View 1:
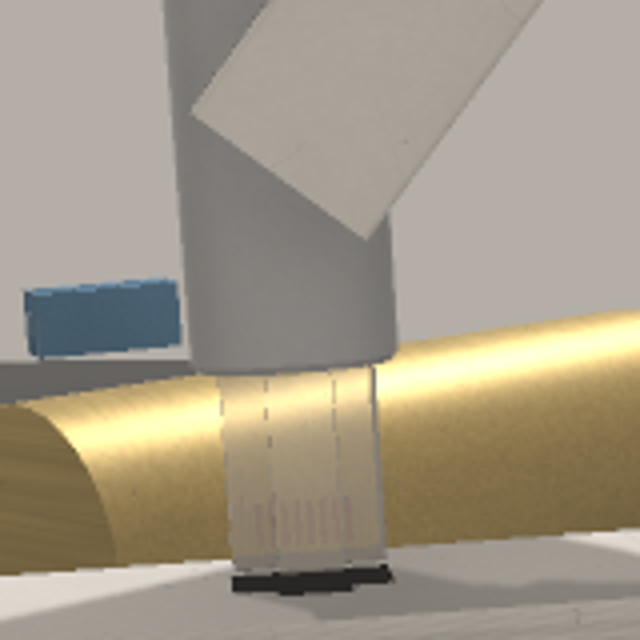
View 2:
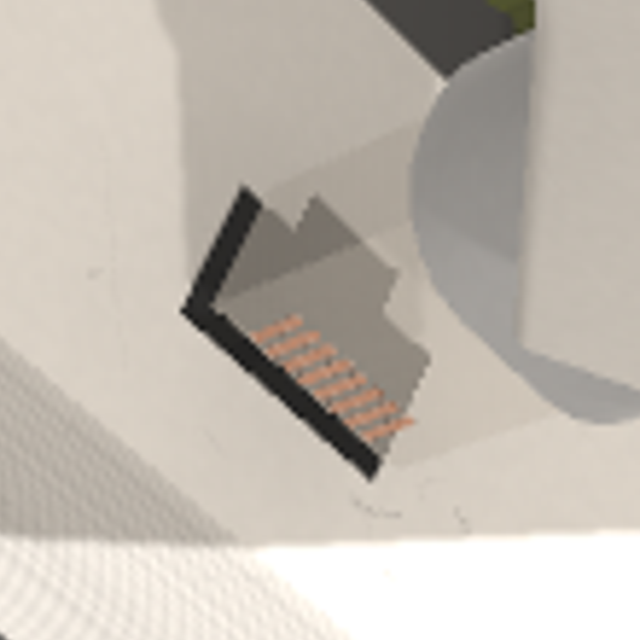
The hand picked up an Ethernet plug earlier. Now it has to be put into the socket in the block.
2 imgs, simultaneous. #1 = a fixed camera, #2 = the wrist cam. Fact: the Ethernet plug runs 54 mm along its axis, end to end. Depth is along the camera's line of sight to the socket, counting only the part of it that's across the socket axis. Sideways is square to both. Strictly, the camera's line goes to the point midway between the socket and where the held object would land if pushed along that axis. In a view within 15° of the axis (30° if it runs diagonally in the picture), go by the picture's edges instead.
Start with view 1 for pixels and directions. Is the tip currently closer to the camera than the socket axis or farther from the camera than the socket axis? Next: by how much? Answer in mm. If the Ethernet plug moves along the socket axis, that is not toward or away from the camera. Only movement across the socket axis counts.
Farther, 0.2 mm
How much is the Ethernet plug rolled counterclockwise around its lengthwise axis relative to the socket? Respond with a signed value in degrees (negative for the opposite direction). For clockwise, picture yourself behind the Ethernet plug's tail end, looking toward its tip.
0
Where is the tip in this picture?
(308, 558)
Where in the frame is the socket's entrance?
(311, 579)
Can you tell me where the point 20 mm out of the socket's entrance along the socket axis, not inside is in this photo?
(294, 318)
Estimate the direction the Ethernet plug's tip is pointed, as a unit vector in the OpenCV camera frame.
[0.07, 0.98, 0.19]
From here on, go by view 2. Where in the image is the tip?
(330, 332)
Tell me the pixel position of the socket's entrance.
(308, 335)
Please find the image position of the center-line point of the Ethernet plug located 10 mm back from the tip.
(472, 274)
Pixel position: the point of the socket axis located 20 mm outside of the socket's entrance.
(602, 214)
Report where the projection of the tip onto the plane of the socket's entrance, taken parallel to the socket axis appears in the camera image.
(309, 340)
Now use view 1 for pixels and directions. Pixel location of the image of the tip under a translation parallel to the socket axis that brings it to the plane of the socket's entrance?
(309, 578)
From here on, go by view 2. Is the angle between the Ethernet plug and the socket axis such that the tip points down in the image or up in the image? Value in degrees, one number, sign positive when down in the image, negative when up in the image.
0
